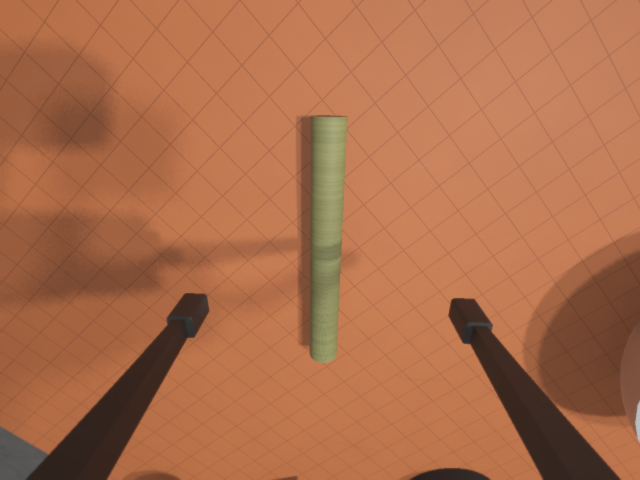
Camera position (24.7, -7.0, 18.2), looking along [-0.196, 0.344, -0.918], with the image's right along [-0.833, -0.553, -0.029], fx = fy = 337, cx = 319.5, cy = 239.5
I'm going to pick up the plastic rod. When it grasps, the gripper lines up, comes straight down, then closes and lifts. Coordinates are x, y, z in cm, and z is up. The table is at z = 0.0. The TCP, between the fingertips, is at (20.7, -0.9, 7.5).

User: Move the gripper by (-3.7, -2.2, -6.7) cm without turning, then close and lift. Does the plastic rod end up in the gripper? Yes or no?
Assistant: No

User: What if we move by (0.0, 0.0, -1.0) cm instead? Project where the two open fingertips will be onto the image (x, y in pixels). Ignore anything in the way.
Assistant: (216, 288) and (441, 293)

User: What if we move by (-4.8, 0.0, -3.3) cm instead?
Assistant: (316, 311) and (501, 315)

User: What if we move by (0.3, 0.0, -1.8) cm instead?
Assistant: (215, 275) and (429, 279)

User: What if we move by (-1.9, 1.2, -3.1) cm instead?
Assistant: (253, 303) and (441, 307)
